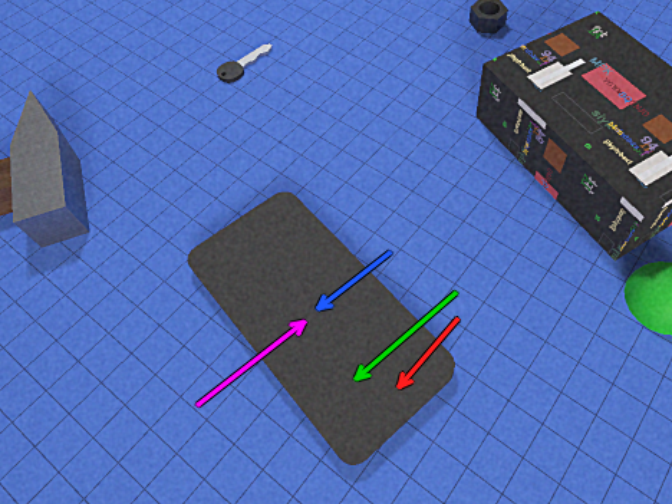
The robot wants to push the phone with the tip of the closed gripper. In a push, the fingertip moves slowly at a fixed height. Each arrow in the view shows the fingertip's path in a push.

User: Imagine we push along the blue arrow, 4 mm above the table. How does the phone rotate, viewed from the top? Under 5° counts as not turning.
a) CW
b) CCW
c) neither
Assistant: c
